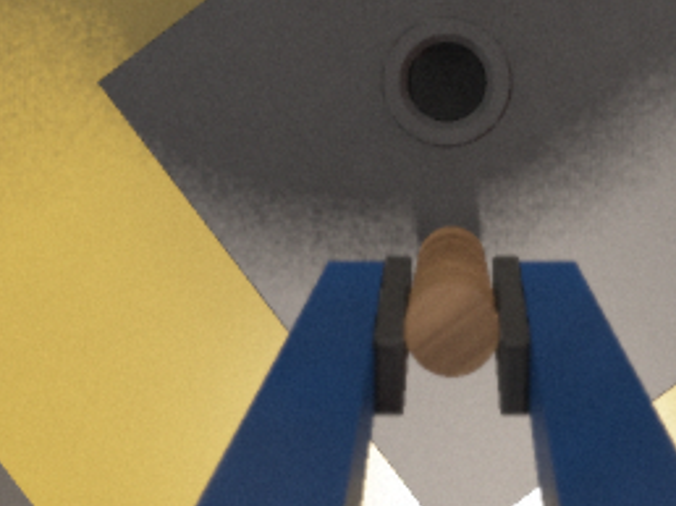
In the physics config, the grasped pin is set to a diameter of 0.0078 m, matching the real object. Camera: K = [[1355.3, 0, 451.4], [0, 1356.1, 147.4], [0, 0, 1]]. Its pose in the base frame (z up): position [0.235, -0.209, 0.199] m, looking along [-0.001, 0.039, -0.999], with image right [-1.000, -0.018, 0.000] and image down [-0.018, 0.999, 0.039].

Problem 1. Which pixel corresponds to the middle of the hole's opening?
[446, 81]

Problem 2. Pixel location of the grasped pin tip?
[451, 260]

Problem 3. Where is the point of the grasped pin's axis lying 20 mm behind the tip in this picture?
[451, 284]

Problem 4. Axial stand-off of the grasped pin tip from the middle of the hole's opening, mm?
Unclear when looking along the axis: probably 0 to 7 mm. A look from the side would settle it.

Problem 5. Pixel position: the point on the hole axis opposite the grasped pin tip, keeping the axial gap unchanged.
[446, 81]

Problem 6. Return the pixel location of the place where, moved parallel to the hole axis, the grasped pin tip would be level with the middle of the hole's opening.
[451, 255]

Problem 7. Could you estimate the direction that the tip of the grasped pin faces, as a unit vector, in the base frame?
[0.00, 0.00, -1.00]

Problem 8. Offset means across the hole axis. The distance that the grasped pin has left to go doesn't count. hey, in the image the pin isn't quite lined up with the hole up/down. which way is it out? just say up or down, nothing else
down

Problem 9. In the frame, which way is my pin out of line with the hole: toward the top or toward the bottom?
bottom

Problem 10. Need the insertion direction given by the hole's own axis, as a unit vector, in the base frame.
[0.00, 0.00, -1.00]

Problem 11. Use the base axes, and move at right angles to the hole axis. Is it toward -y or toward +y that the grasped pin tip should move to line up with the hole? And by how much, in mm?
20.7 mm -y
